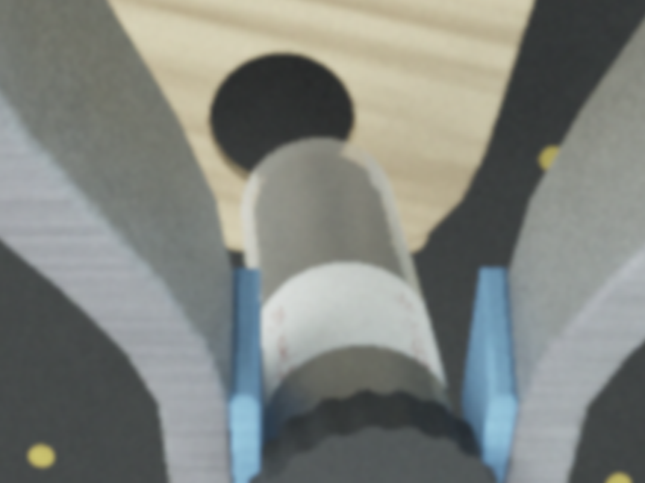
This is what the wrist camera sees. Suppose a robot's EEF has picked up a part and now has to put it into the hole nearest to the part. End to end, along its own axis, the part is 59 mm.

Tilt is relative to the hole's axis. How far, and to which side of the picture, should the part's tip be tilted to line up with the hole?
3.1° to the right
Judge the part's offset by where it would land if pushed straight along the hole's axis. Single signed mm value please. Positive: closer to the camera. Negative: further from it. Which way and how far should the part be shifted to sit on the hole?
2
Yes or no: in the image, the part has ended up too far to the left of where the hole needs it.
No
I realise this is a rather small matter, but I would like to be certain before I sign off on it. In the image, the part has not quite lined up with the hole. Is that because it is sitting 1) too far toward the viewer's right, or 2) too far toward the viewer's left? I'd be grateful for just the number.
1
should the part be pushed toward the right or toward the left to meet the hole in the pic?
toward the left
